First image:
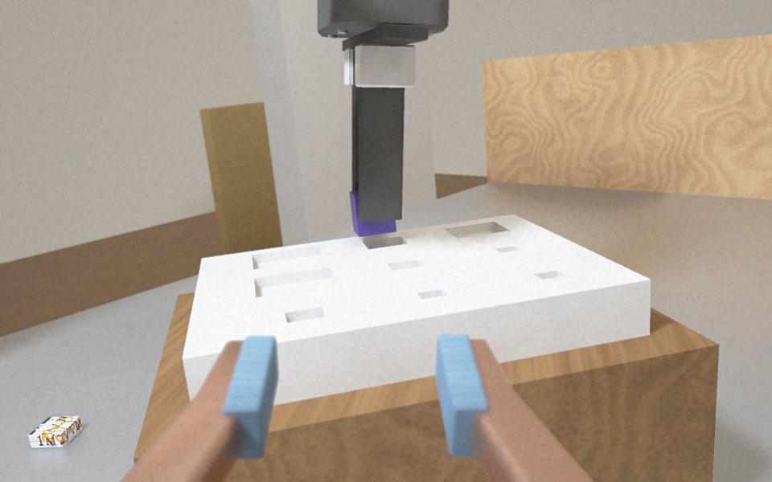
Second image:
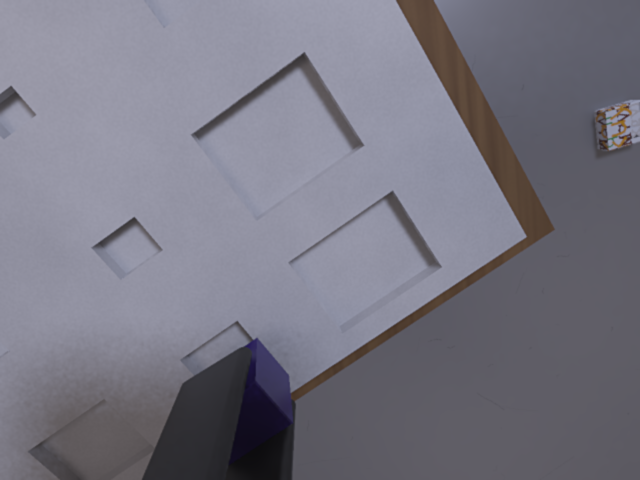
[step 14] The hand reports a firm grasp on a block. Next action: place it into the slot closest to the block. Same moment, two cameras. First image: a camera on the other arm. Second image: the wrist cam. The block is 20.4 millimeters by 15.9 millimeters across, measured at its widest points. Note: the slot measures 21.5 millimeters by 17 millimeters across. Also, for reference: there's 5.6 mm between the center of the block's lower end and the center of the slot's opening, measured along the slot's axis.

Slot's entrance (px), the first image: (384, 242)
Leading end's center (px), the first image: (374, 231)
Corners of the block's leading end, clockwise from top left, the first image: (353, 231), (389, 226), (396, 232), (358, 237)
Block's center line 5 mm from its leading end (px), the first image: (373, 222)
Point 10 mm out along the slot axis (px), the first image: (383, 224)
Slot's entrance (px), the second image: (225, 360)
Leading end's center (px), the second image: (245, 374)
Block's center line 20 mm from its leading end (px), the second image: (241, 419)
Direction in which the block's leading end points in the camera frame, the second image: [-0.11, -0.29, 0.95]
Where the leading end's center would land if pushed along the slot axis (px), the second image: (246, 364)
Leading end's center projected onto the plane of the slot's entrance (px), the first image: (375, 241)

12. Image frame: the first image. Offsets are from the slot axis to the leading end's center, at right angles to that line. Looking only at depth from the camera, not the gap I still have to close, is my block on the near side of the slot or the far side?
It's on the far side.
